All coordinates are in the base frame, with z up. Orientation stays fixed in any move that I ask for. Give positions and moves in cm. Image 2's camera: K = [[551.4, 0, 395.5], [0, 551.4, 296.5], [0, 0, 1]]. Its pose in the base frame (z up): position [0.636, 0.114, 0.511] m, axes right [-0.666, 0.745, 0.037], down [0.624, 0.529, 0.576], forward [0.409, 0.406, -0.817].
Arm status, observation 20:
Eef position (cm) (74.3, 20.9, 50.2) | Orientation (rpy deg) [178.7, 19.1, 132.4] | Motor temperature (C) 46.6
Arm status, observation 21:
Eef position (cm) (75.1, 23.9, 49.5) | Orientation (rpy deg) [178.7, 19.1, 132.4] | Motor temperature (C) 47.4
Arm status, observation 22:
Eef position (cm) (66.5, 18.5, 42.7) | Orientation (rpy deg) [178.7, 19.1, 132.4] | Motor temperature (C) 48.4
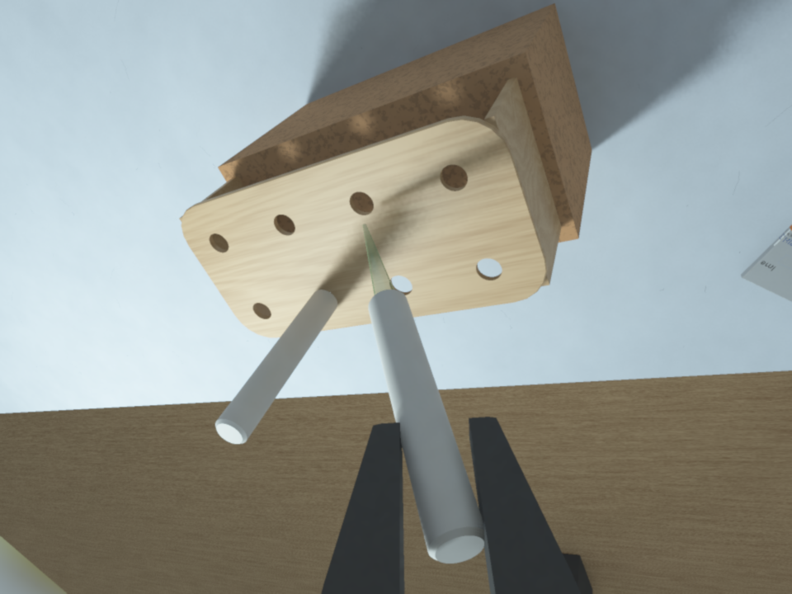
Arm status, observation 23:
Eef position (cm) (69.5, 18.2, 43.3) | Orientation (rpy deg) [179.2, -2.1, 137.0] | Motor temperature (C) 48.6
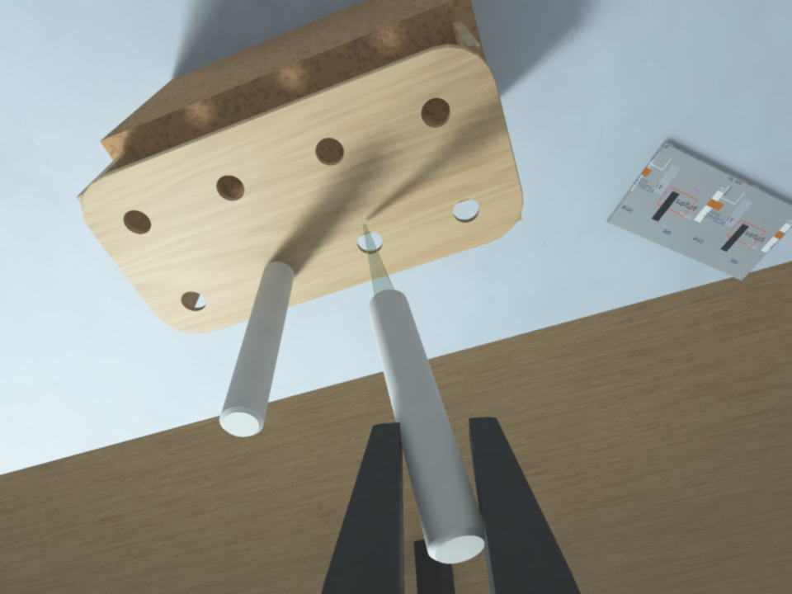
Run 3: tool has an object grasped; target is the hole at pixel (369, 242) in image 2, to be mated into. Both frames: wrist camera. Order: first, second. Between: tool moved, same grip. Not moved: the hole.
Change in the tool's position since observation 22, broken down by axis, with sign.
(3.0, -0.3, 0.6)
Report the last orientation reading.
[179.2, -2.1, 137.0]
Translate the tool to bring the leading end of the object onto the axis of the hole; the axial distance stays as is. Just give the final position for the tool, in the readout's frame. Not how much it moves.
(70.0, 18.8, 43.3)
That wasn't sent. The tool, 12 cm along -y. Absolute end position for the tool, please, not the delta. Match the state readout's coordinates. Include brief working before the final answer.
Now at (69.5, 18.2, 43.3)
Move by (0.0, -12.0, 0.0)
x: 69.5 + 0.0 = 69.5
y: 18.2 - 12.0 = 6.2
z: 43.3 + 0.0 = 43.3
Answer: (69.5, 6.2, 43.3)
